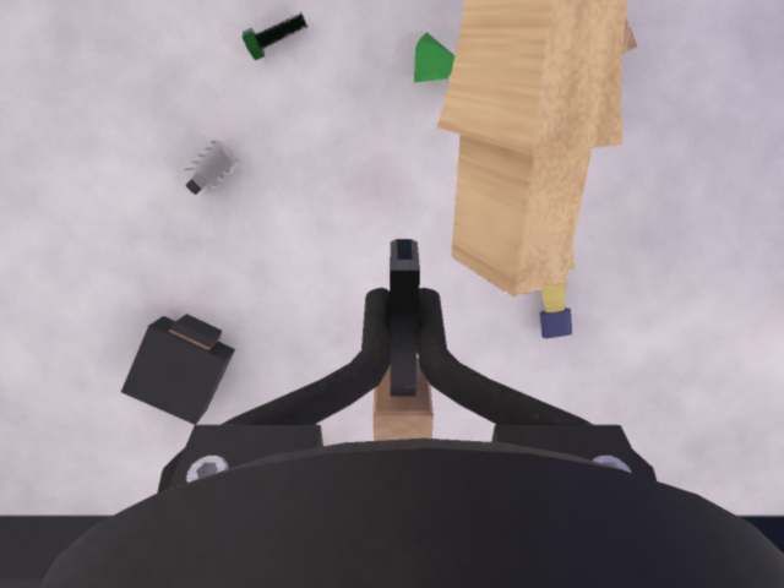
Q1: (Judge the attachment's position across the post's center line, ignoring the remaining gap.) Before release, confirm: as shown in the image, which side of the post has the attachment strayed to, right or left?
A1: Right
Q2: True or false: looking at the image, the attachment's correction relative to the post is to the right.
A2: False
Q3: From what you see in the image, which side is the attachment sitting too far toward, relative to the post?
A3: The right
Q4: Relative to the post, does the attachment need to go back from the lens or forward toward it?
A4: Back from the lens, 6 mm.
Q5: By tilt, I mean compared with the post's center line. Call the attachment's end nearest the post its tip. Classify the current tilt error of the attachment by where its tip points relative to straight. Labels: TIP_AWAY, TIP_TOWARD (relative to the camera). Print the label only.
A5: TIP_TOWARD
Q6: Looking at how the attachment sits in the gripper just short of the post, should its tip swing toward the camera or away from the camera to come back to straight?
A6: Its tip should swing 4° away from the camera.
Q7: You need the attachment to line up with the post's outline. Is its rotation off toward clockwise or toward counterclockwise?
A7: It's off toward counterclockwise.
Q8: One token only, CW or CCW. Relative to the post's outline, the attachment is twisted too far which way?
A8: CCW
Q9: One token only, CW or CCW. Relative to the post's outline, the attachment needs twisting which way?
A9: CW
